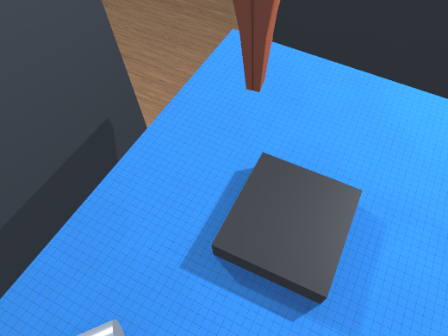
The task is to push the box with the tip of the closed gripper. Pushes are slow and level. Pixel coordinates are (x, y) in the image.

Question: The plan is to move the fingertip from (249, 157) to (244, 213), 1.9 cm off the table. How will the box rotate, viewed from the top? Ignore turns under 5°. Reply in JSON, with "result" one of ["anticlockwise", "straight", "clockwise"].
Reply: {"result": "anticlockwise"}
